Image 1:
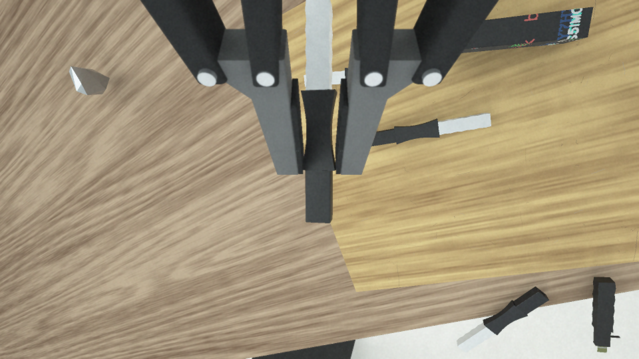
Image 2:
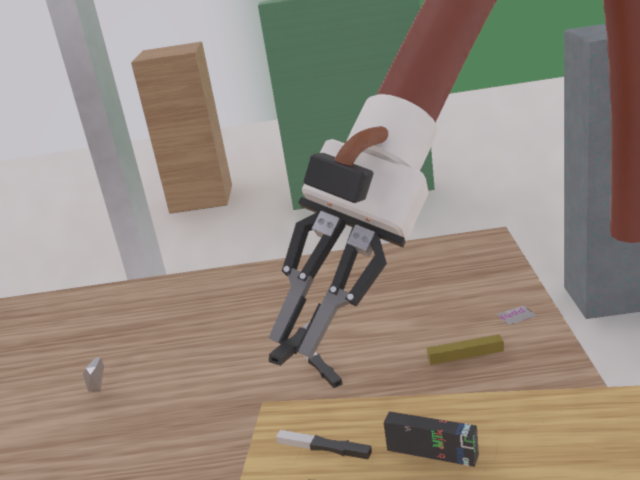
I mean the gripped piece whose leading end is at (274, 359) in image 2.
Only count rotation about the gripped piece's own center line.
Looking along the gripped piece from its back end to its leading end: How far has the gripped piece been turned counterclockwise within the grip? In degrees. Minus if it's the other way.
-11
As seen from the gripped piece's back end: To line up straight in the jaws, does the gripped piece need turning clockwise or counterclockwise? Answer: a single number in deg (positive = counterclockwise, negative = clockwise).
11
